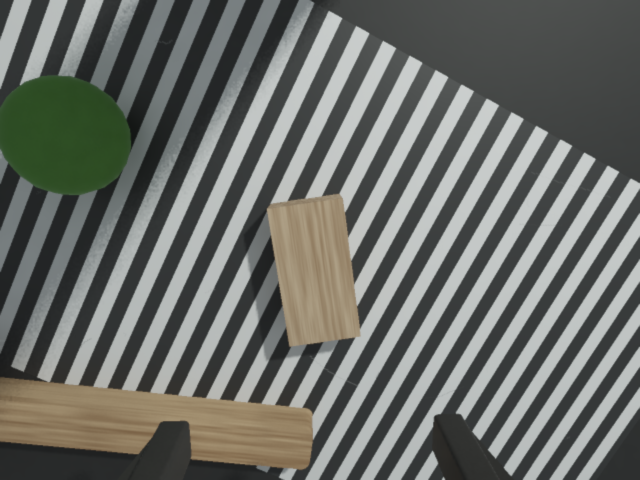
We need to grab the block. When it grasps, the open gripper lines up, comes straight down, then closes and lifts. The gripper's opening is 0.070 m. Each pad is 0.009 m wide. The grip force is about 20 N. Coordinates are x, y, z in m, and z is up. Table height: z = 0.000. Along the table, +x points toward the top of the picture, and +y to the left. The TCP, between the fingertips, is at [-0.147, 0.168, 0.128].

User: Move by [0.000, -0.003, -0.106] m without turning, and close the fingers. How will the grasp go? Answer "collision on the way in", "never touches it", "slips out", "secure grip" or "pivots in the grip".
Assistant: secure grip
